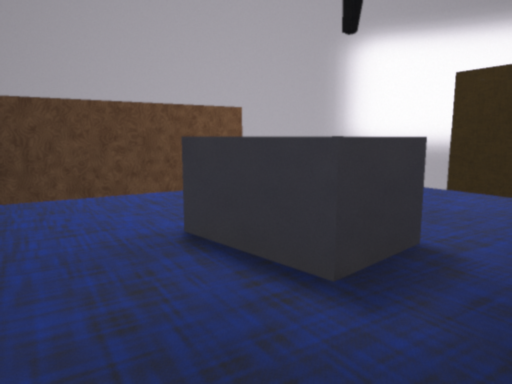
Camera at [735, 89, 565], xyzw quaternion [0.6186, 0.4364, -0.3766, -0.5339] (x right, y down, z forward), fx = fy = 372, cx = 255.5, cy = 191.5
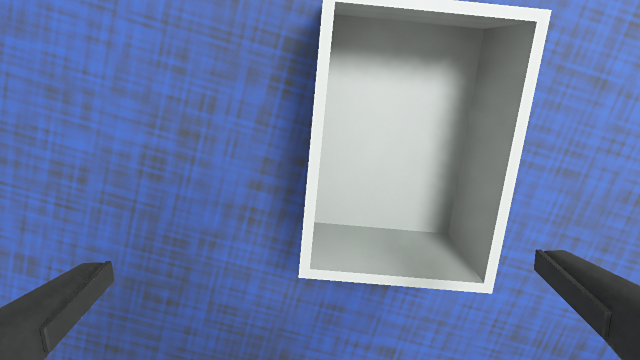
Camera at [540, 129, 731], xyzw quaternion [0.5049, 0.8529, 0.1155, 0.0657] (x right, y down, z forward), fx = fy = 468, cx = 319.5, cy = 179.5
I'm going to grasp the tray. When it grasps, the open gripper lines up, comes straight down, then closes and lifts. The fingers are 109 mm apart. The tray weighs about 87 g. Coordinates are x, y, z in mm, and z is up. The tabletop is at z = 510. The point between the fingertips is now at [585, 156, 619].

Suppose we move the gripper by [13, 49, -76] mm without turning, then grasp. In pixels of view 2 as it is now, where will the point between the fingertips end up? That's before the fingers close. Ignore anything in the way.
[406, 261]

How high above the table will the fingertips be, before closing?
33 mm

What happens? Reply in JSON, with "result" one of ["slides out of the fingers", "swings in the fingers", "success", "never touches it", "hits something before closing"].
{"result": "slides out of the fingers"}

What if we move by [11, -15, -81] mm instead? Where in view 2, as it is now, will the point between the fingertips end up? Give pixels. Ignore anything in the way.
[277, 186]

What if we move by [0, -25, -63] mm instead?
[265, 164]

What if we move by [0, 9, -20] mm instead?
[350, 249]

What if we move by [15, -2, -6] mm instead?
[289, 296]

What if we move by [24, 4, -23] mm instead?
[298, 300]

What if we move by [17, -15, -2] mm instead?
[241, 288]

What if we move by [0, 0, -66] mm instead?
[321, 191]

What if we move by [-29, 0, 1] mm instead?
[381, 170]
